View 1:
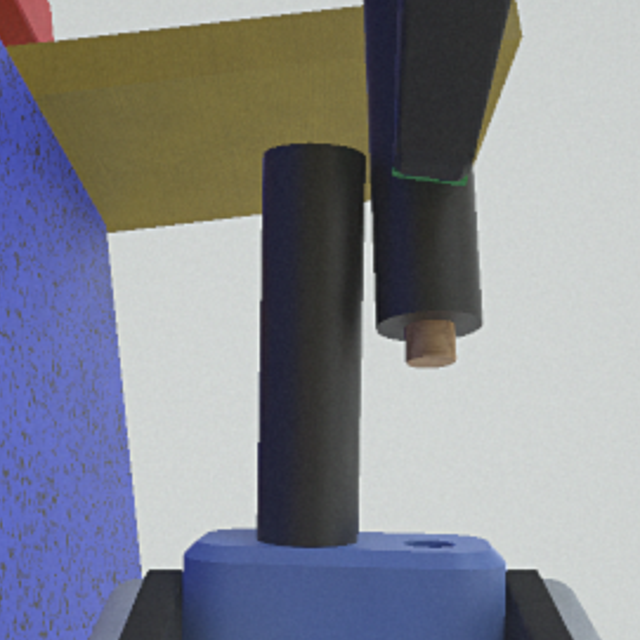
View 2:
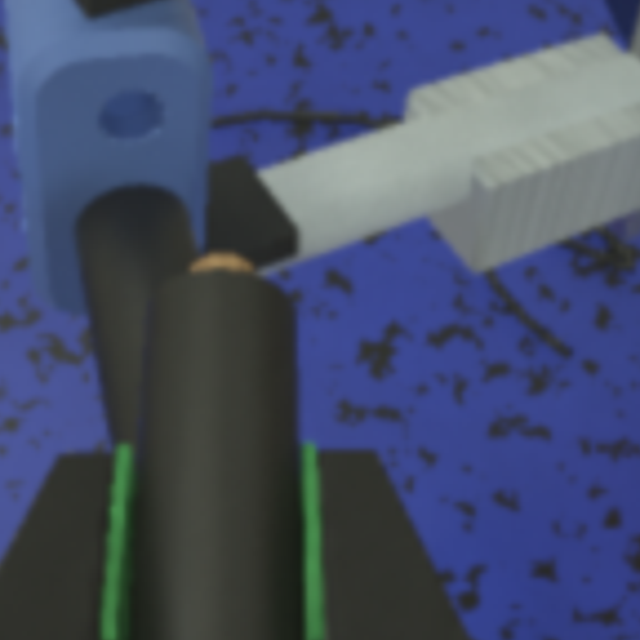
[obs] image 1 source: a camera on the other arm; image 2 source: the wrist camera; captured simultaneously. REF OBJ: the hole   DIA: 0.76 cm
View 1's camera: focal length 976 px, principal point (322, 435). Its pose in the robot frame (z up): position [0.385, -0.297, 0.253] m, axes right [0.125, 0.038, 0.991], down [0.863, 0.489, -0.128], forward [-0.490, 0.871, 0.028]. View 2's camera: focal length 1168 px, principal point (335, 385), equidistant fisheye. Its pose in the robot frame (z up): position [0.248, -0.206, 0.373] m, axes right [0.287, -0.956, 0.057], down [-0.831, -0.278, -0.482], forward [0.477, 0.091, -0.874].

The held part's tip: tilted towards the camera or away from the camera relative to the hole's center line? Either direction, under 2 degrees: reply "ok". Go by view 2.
ok

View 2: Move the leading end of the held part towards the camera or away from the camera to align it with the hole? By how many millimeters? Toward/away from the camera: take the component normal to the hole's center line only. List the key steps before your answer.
View 2: tip at (222, 276), hole at (131, 117)
View 1: tip at (431, 362), hole at (428, 543)
Let g be the gap along the axis, d the offset away from view 2's camera, and s the offset to the right in view 2
s ≈ 5.3 mm
In view 2 it looks 18.0 mm out along the axis: 0.63 g + 0.77 d - 0.02 s = 18.0
In view 1 it looks 25.5 mm out along the axis: 0.99 g - 0.03 d - 0.14 s = 25.5
Solving: g = 26.6 mm, d = 1.8 mm
=> Towards, 1.8 mm

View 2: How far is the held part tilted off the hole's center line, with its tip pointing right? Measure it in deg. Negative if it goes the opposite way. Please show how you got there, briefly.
Tip at (222, 276)
30 mm back along its center line: (218, 539)
If it were straight, that would be at (292, 523)
The difference has a component of 76.0 px left
At about 11.38 px/mm, that's 76.0 / 11.38 = 6.7 mm
Its rear end leans asin(6.7 / 30) = 13° that way, so its tip points right
=> 13

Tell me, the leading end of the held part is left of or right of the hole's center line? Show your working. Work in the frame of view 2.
Tip at (222, 276), hole at (131, 117)
Gap along the axis ≈ 26.6 mm
Pushed straight in, it lands at (178, 116)
Its miss has a component of 45.0 px right
Scale that way ≈ 8.52 px/mm
Offset = 45.0 / 8.52 = 5.3 mm
=> Right

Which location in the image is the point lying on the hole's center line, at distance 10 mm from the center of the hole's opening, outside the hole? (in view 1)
(430, 476)

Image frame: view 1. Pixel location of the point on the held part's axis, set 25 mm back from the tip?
(422, 197)

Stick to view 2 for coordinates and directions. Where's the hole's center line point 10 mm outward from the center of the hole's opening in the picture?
(144, 172)

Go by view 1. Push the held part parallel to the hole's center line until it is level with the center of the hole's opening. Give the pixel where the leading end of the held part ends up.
(426, 549)

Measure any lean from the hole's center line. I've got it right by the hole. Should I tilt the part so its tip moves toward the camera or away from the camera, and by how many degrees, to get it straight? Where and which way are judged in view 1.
Tip away from the camera, 12°

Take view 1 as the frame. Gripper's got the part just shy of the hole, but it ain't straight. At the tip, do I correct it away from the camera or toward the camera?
Away
